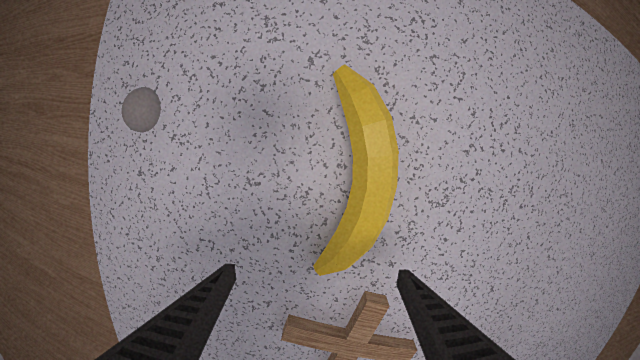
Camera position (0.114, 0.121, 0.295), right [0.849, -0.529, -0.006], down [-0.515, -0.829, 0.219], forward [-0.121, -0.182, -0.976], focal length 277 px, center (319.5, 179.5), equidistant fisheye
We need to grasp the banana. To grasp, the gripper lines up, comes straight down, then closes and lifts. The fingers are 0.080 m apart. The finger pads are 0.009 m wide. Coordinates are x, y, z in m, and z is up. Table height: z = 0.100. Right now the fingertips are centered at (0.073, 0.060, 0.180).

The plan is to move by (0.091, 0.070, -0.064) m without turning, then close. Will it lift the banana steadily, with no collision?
No.
